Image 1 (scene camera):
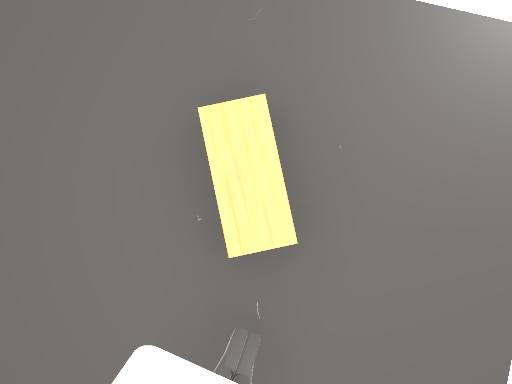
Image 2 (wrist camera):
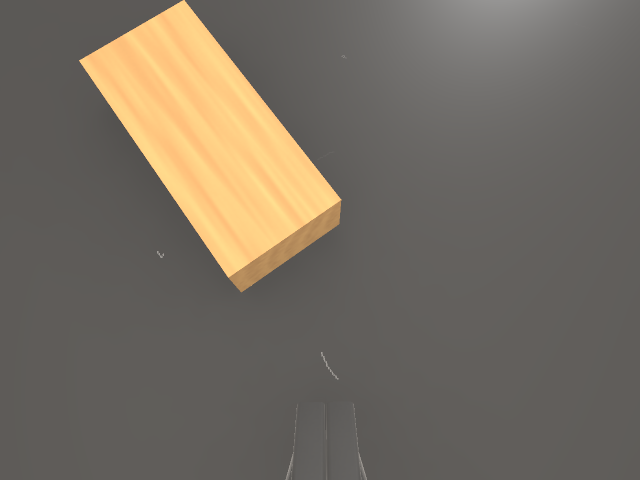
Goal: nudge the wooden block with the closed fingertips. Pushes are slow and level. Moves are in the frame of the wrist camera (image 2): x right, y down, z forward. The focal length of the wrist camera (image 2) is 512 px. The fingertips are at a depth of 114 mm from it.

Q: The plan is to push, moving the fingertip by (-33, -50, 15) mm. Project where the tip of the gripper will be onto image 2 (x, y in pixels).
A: (193, 206)

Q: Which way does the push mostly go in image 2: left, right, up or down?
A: up

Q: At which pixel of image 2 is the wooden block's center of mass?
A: (212, 144)

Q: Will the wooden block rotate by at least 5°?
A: Yes

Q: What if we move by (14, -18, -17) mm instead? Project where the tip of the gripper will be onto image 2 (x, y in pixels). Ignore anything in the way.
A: (401, 363)

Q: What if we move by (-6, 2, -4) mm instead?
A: (297, 440)

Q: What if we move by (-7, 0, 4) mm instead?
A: (296, 420)
